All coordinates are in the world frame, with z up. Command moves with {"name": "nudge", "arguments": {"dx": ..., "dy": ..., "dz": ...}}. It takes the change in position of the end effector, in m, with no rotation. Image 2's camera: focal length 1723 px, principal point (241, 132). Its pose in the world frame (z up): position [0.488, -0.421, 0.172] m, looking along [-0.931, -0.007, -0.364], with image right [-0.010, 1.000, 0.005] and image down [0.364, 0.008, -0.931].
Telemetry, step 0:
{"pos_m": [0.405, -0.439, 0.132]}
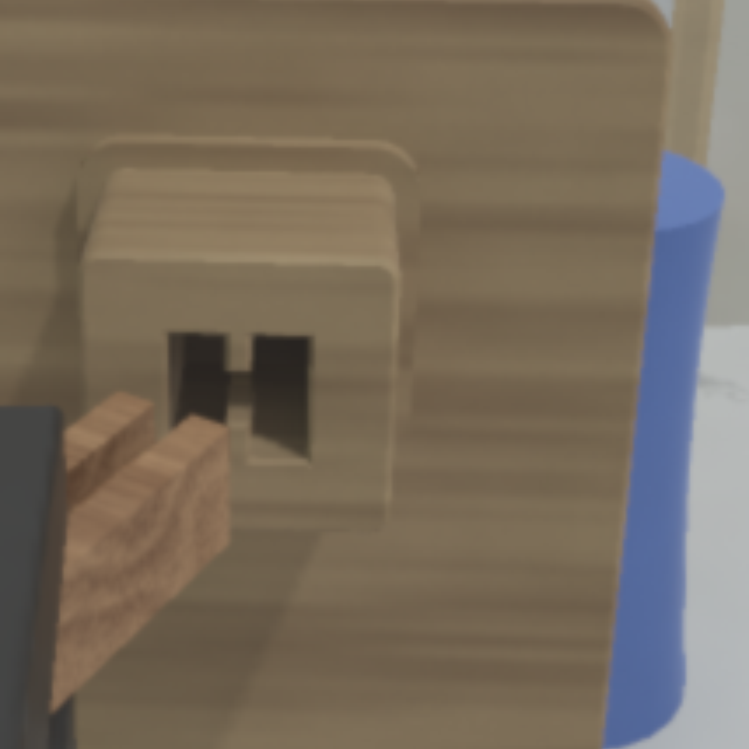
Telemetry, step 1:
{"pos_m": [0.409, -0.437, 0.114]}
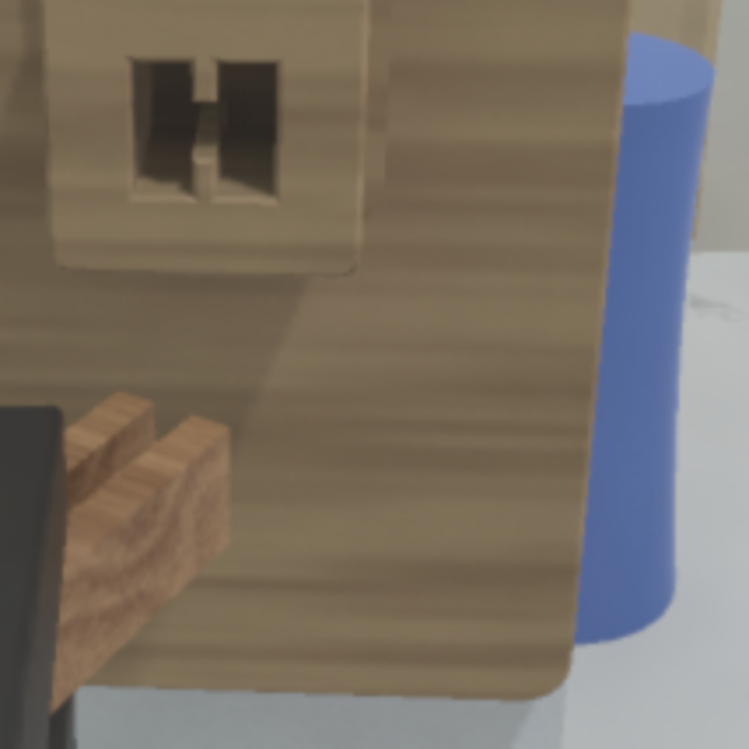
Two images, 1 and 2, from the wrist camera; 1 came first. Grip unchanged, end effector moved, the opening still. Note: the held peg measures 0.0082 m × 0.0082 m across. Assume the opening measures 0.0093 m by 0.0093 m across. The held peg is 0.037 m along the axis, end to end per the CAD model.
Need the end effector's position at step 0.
[0.405, -0.439, 0.132]
